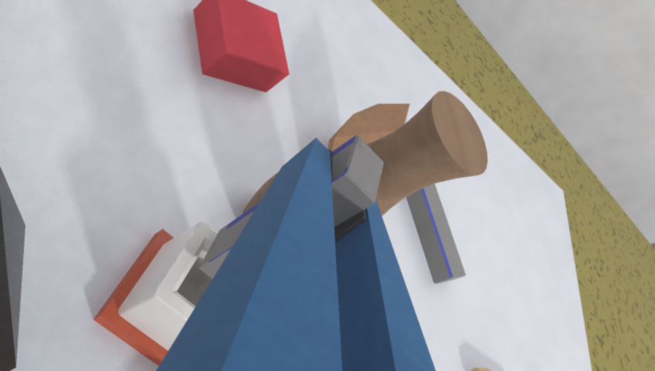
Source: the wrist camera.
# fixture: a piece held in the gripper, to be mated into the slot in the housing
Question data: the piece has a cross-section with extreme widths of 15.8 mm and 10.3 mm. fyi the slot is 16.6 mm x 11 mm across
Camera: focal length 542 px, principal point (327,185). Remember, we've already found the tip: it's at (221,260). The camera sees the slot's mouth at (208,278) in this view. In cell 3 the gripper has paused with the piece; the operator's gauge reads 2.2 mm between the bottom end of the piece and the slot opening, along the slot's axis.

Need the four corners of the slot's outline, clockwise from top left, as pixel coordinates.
(207,245), (234,268), (210,313), (179,289)

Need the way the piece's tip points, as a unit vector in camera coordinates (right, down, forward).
[-0.70, 0.46, 0.55]

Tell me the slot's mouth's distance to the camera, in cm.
16.1 cm

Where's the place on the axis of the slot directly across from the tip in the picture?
(212,276)

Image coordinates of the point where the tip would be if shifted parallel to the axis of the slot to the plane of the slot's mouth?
(217,262)

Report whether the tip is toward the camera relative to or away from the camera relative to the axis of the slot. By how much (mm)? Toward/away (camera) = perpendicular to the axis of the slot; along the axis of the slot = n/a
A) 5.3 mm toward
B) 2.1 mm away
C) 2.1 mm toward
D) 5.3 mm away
D

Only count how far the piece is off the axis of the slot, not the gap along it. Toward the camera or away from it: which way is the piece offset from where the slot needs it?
Away

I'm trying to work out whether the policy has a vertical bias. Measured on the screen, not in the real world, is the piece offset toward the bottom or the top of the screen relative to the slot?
Top

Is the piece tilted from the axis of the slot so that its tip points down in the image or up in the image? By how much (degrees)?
down, 4 degrees

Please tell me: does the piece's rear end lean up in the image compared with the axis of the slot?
yes

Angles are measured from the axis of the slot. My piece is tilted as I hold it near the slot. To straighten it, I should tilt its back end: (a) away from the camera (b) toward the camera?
b
